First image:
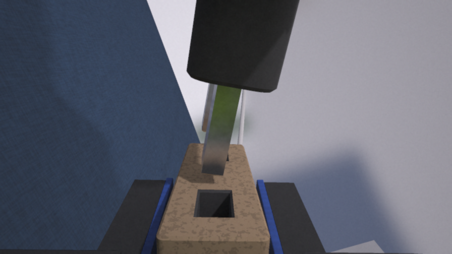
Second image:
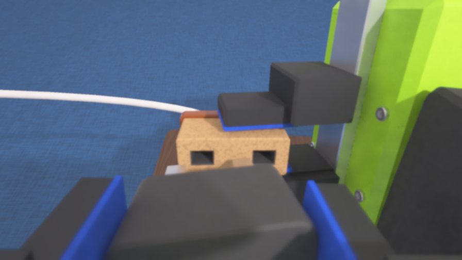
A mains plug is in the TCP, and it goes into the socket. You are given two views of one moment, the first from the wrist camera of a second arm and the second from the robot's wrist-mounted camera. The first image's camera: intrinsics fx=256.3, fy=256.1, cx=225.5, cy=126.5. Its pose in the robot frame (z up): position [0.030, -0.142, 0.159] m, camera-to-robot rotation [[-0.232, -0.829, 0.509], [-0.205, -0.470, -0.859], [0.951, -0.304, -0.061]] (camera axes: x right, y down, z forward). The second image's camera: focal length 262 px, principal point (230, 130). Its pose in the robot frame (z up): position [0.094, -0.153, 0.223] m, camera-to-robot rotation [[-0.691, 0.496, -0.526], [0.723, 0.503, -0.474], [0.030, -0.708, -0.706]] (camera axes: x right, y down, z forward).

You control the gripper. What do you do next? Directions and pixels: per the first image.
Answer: Swing the mains plug's tail end 9° left and 5° to the far side, pivoting on its tip. Turn it 4° clockwise, as seen from its tail end. Move the mains plug 1.4 mm right and 8.3 mm to the near side. Then push it straight in.

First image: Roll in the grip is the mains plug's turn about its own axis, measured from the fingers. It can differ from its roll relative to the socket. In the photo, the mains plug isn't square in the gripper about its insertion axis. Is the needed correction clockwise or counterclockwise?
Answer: Clockwise

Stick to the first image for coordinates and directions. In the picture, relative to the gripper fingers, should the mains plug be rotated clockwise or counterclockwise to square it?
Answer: It should be rotated clockwise.
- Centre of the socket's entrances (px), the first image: (215, 173)
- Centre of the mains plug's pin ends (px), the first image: (209, 145)
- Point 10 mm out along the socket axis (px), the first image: (216, 126)
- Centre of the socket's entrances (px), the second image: (233, 157)
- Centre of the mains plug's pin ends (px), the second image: (209, 166)
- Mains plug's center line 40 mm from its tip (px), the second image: (215, 248)
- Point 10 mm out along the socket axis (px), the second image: (234, 173)
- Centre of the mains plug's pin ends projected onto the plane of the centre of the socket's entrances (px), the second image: (210, 161)
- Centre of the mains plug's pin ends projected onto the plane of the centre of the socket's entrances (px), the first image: (209, 158)

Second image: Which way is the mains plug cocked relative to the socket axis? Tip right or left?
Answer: Left

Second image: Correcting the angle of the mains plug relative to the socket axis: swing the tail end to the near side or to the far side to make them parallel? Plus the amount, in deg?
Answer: Far side, 9°

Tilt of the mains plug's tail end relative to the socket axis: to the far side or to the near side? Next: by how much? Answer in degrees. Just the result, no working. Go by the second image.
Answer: Near side, 9°
